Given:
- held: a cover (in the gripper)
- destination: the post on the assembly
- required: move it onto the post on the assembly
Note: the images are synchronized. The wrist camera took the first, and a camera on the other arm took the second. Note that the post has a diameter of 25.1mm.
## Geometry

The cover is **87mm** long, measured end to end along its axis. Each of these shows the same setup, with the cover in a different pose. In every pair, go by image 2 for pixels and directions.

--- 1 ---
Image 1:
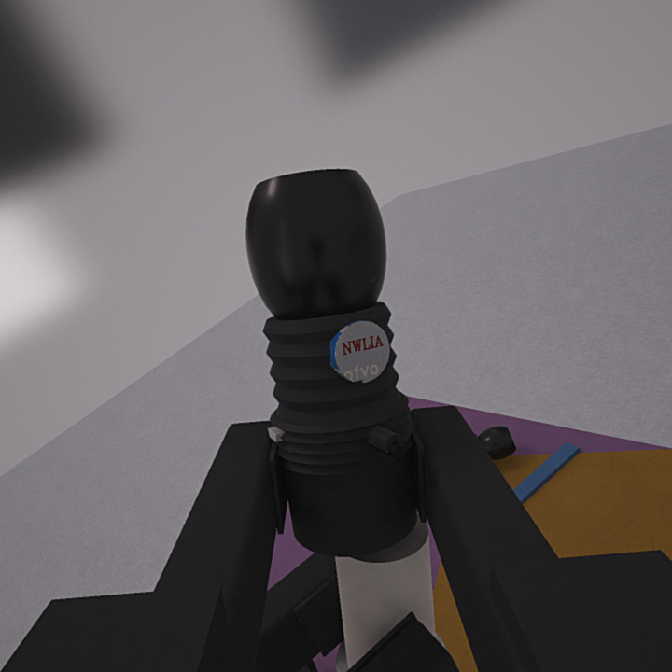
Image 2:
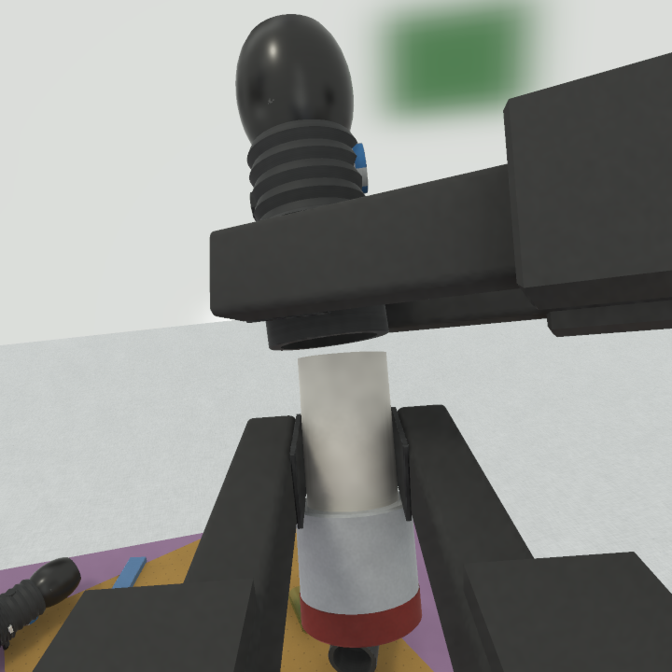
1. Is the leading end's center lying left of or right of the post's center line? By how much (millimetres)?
left, 3.2 mm
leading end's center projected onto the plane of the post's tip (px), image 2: (330, 355)
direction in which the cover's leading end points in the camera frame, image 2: [0.14, 0.98, -0.10]

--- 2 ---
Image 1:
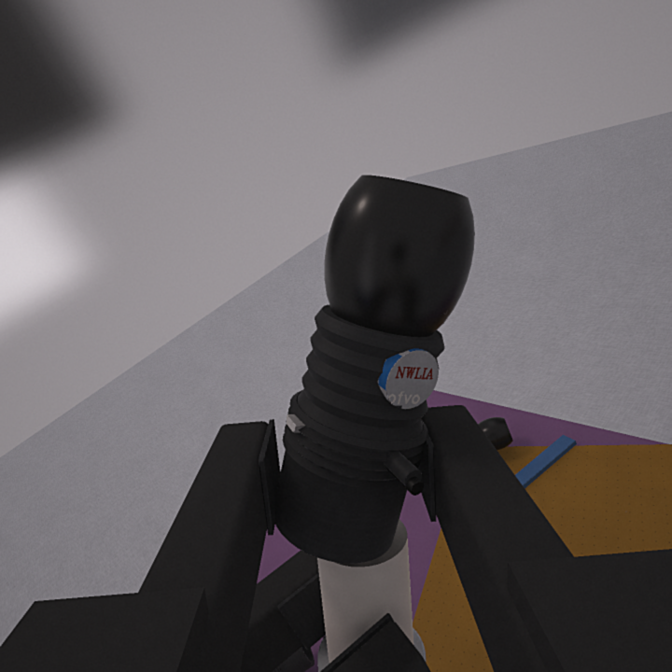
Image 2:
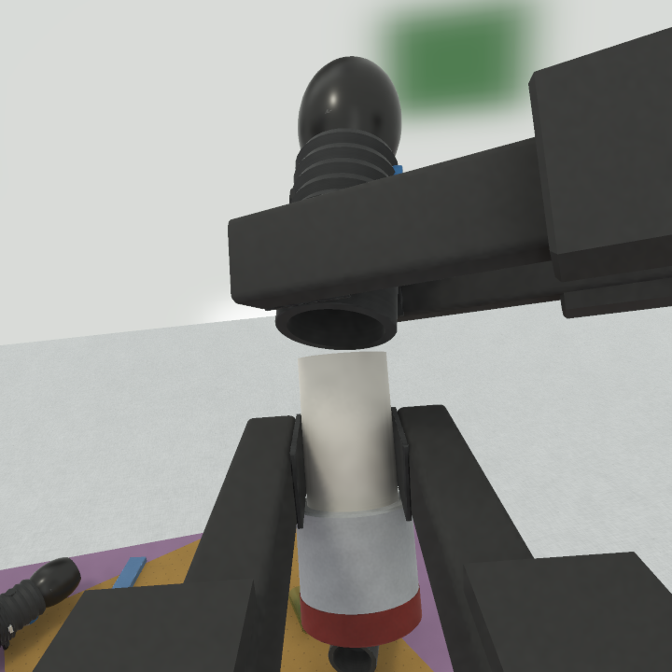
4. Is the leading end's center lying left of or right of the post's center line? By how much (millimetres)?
left, 1.1 mm
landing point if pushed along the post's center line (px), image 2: (337, 354)
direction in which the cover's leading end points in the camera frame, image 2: [-0.06, 0.93, -0.36]

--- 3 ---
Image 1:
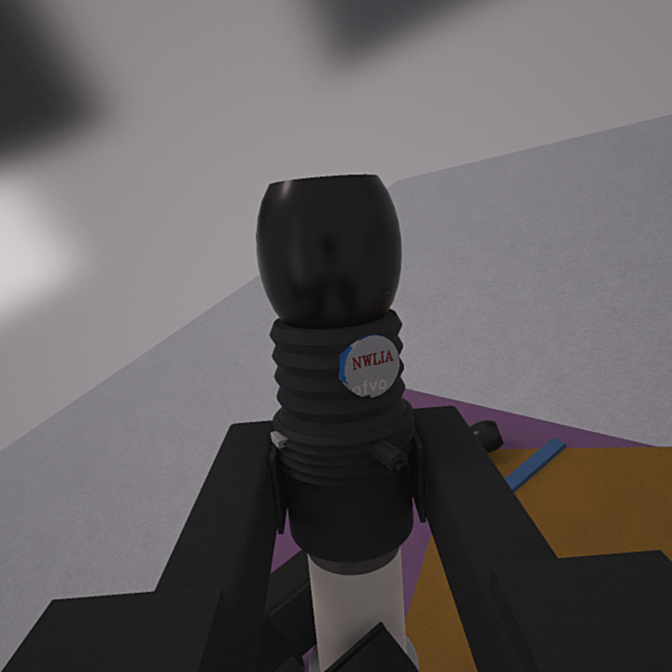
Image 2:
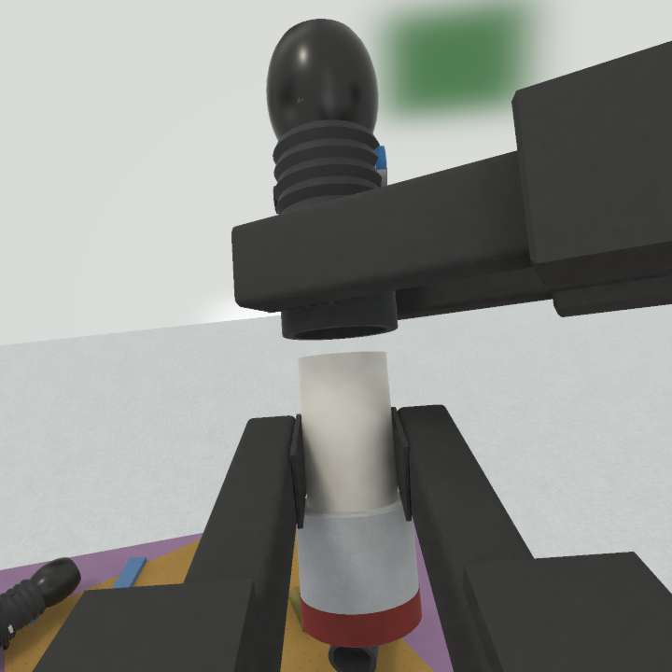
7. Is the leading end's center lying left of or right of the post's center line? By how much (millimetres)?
0.0 mm
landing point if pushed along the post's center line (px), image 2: (341, 355)
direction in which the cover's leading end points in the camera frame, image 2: [0.07, 0.99, -0.11]

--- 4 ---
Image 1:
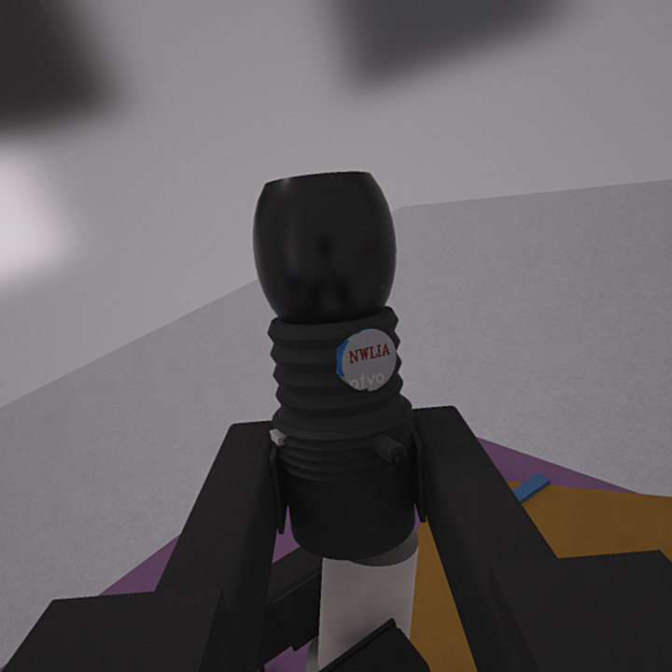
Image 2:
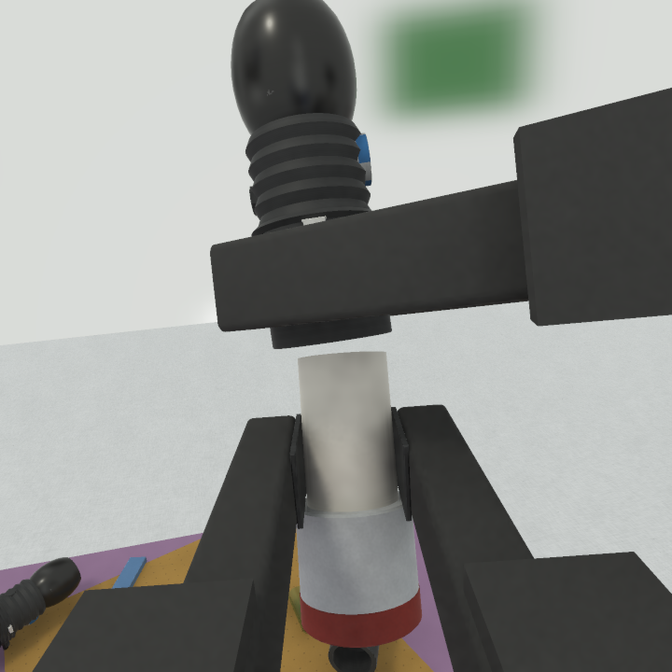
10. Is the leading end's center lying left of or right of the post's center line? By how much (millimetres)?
left, 2.2 mm
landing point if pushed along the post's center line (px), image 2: (333, 355)
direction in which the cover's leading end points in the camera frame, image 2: [0.15, 0.99, 0.02]

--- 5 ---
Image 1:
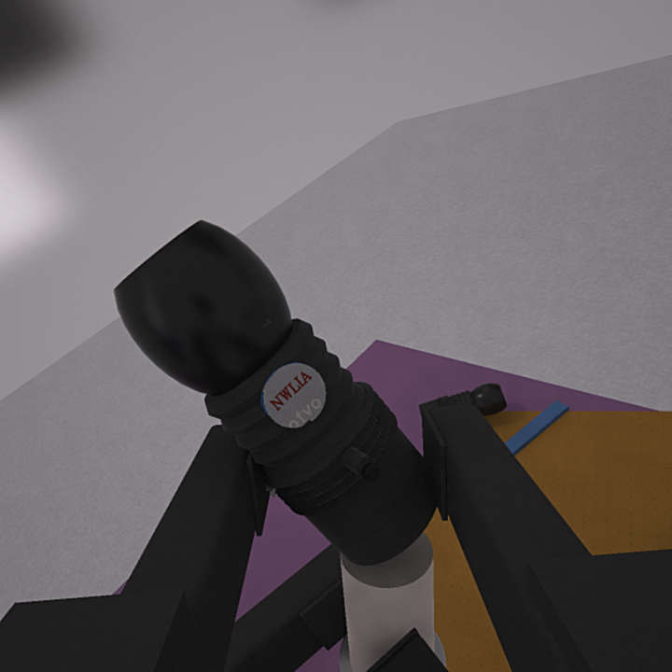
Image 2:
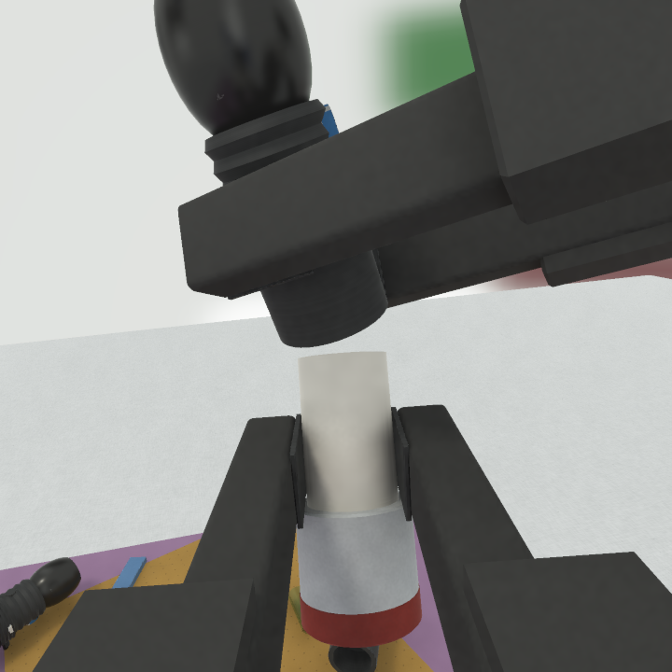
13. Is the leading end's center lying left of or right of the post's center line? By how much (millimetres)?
left, 1.6 mm
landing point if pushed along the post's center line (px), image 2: (336, 356)
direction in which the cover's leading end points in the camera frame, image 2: [0.32, 0.87, 0.39]

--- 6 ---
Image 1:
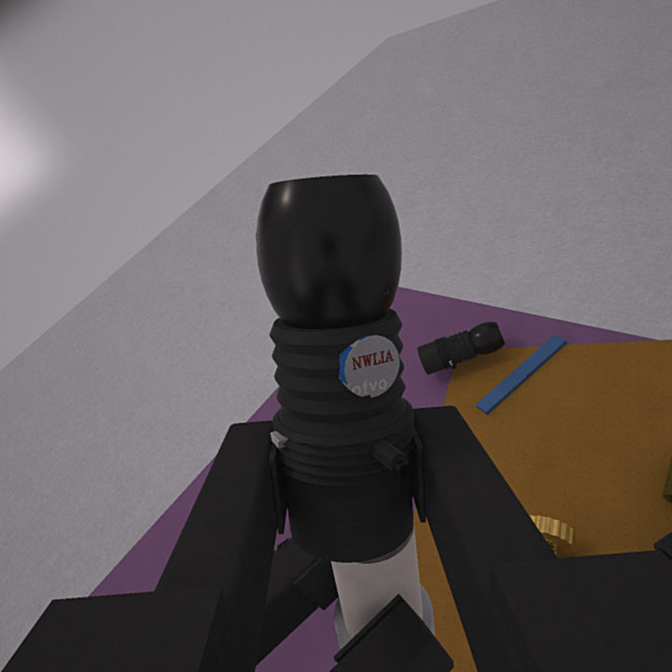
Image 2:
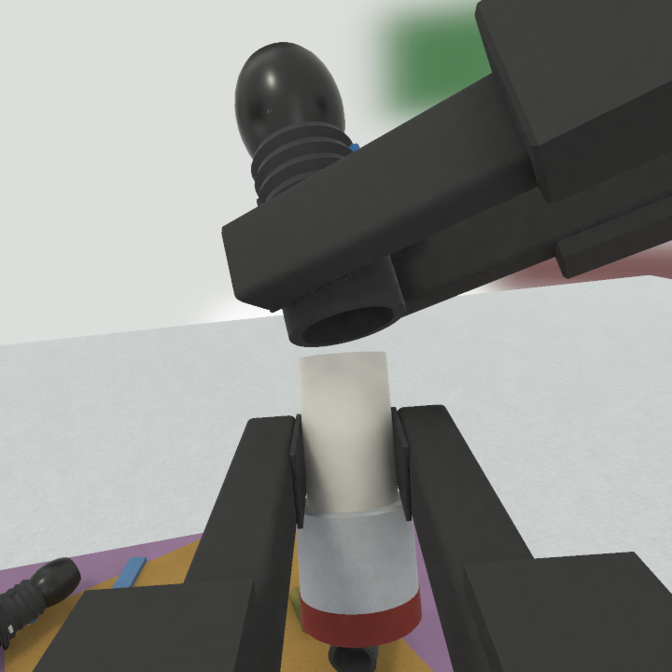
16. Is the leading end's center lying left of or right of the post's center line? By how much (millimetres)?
right, 2.3 mm
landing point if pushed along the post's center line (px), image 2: (350, 353)
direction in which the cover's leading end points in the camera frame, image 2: [0.25, 0.93, -0.27]
